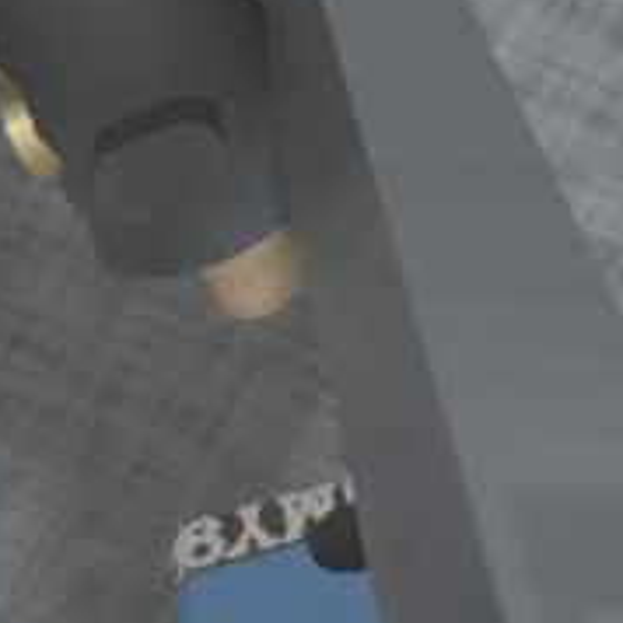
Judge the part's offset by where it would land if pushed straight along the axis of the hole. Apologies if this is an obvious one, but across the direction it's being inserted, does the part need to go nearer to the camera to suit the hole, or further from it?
nearer
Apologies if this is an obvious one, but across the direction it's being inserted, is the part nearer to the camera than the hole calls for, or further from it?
further
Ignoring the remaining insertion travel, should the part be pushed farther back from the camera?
No.
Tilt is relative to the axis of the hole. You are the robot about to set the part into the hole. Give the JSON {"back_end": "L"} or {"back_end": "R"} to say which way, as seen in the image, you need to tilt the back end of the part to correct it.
{"back_end": "R"}
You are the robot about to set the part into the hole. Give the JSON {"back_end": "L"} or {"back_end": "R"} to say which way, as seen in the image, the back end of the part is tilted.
{"back_end": "L"}
